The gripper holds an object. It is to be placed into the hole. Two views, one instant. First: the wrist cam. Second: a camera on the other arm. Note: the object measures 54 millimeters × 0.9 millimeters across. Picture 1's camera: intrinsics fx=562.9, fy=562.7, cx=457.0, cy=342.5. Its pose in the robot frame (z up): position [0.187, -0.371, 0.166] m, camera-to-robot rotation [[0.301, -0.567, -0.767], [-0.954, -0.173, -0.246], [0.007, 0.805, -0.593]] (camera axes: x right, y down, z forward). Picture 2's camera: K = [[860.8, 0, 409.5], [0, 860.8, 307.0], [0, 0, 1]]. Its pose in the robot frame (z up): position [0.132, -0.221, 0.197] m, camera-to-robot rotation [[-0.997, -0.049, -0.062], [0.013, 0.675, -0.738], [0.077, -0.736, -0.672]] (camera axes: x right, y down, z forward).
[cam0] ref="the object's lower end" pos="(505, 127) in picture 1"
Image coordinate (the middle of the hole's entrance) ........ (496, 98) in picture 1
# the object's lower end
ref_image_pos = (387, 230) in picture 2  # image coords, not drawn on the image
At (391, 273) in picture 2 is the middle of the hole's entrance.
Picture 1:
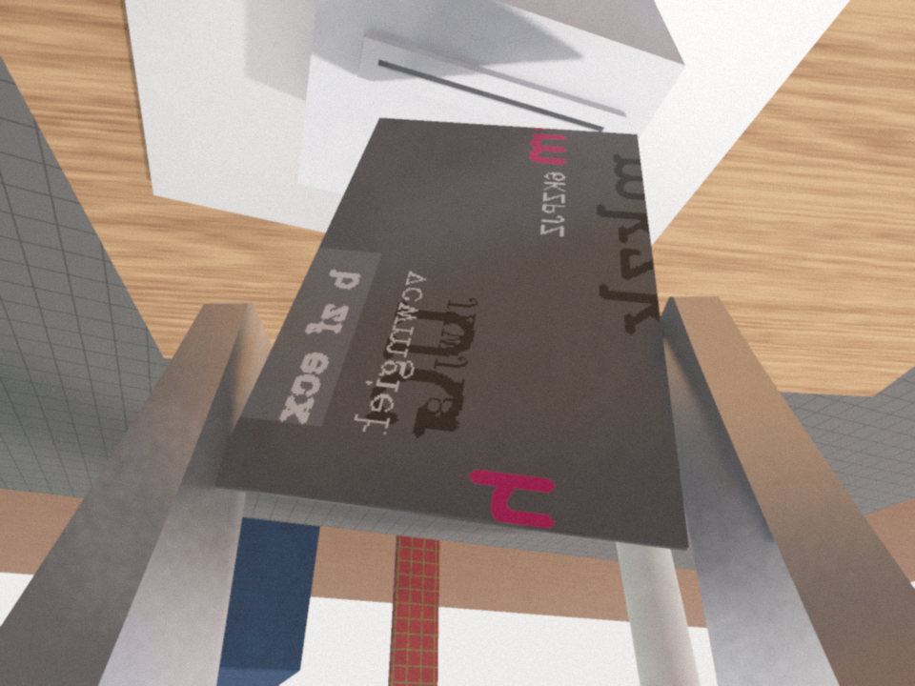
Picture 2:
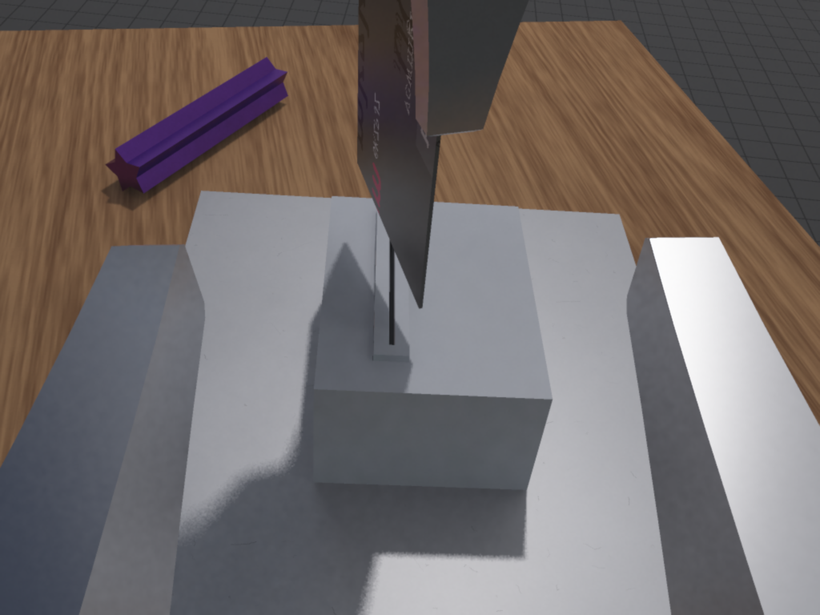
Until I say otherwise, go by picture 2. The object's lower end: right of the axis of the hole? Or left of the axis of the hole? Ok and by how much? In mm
Left, 2.1 mm
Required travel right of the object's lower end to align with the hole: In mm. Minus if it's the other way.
2.1
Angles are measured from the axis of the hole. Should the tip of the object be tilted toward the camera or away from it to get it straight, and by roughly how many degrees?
Toward the camera, 9°
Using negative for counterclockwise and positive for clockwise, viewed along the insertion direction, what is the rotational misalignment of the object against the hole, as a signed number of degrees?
-18°
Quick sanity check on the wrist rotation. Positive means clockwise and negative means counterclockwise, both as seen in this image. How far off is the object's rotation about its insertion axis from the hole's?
-18°
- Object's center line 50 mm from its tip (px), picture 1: (477, 292)
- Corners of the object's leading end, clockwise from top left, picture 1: (386, 117), (630, 133), (629, 137), (386, 121)
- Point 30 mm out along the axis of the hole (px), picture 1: (503, 182)
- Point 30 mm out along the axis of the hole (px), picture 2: (399, 182)
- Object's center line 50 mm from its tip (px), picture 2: (395, 72)
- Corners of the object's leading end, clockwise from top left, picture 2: (358, 166), (361, 165), (420, 304), (417, 305)
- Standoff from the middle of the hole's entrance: 14.2 mm
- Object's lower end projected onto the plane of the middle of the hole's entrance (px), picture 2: (384, 272)
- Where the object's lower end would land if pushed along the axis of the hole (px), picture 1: (501, 90)
